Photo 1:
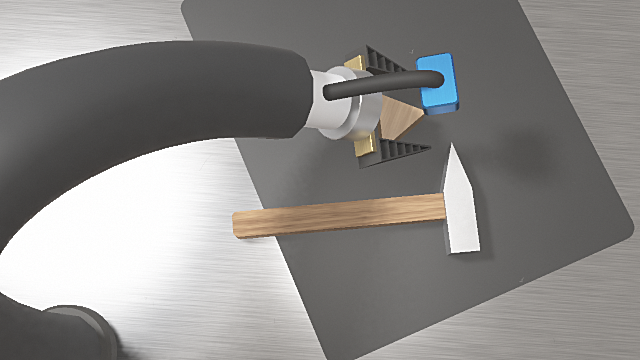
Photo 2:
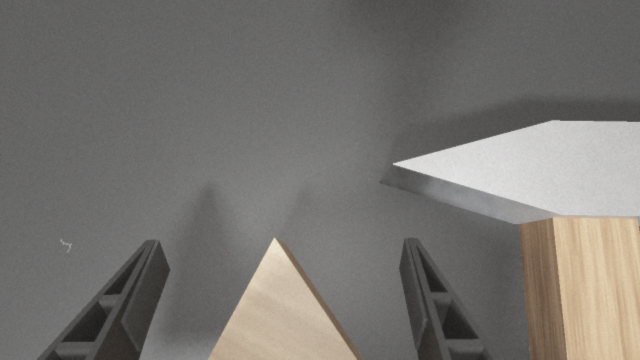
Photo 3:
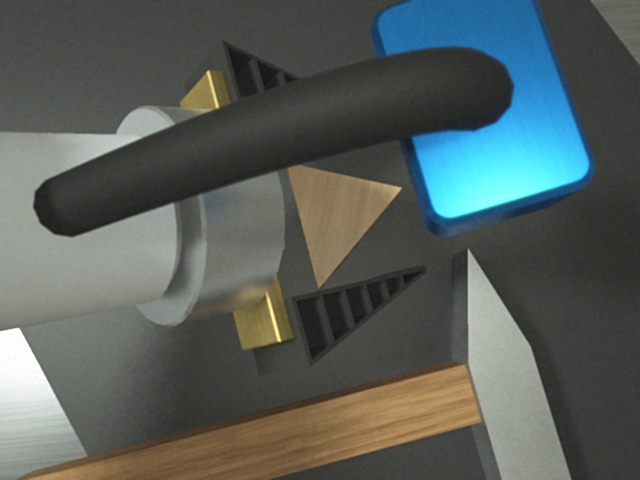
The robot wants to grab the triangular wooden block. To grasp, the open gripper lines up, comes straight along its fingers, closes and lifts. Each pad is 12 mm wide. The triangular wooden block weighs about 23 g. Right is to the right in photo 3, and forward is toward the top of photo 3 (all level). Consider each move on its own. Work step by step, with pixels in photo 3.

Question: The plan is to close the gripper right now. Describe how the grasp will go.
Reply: Open fingertips: [371, 129] and [413, 267]
Their height above the table: 26 mm
Way in: clear.
The fingers overlap it by 15 mm from their tips.
They meet a corner or a slope.
That's too steep for friction to hold.
Answer: It slips out of the fingers as they lift.

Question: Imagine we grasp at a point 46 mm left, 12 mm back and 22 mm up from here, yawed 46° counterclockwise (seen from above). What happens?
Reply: Open fingertips: [210, 175] and [353, 252]
Their height above the table: 48 mm
Way in: clear.
Between the pads: nothing. They close 16 mm to the side of it.
Answer: The fingers miss it, and close on air.
